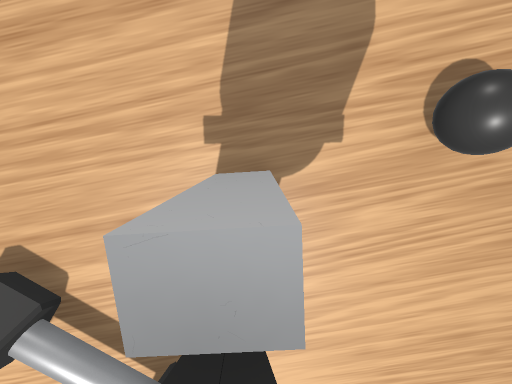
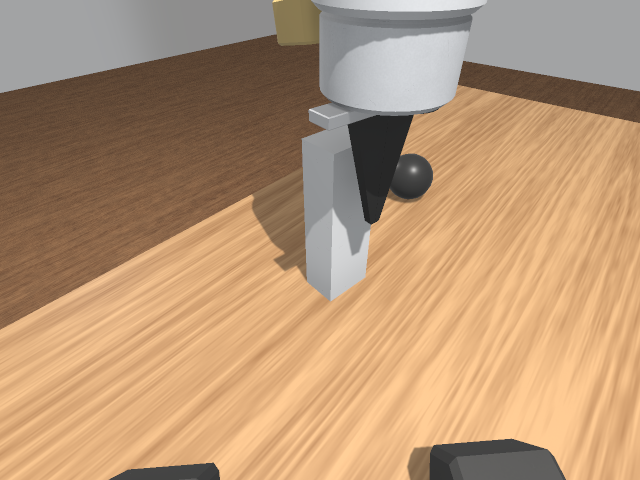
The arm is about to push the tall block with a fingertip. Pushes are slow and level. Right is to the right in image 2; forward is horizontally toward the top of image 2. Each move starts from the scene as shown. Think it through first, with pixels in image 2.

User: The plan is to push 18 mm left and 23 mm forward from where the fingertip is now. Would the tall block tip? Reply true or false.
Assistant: Center of mass: (338, 218)
Path: (371, 221) to (341, 202)
The push is 77 mm up, and the edge of the base is 14 mm past the center of mass.
Tipping takes table friction over about 0.2, and most tables have more.
Answer: true

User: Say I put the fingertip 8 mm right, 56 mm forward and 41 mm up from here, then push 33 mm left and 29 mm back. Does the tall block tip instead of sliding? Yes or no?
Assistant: Center of mass: (338, 218)
Path: (380, 123) to (333, 142)
The push is 118 mm up, and the edge of the base is 20 mm past the center of mass.
Tipping takes table friction over about 0.2, and most tables have more.
Answer: Yes
